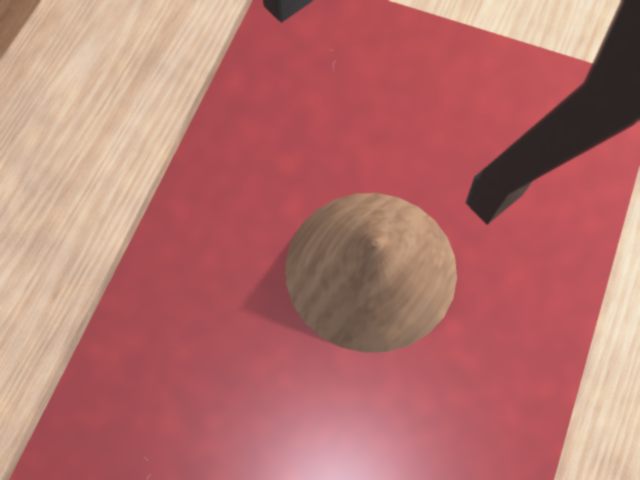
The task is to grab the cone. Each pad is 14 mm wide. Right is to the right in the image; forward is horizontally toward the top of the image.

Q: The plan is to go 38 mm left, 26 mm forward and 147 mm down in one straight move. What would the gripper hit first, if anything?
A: Nothing
